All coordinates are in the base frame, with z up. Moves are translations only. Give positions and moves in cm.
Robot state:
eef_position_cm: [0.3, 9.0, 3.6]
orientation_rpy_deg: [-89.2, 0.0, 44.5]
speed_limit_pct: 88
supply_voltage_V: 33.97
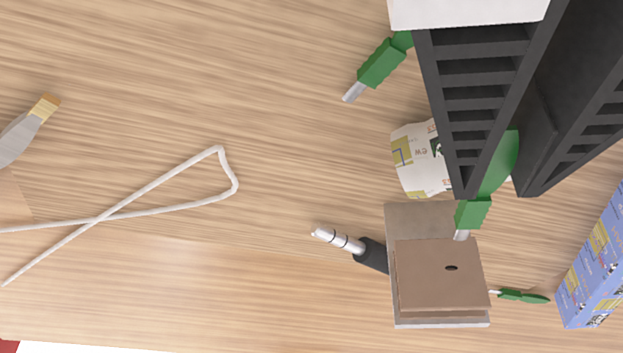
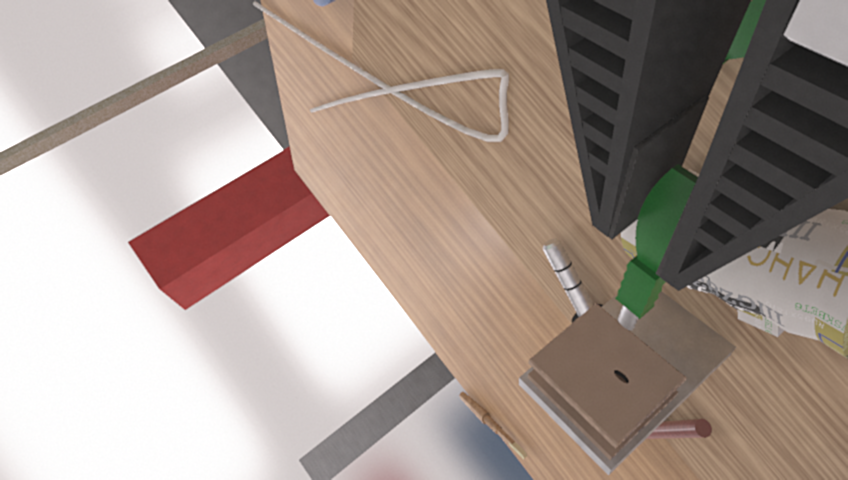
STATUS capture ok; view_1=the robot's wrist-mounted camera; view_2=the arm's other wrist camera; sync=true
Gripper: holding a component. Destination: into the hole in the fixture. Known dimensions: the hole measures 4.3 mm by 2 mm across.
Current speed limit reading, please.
88%
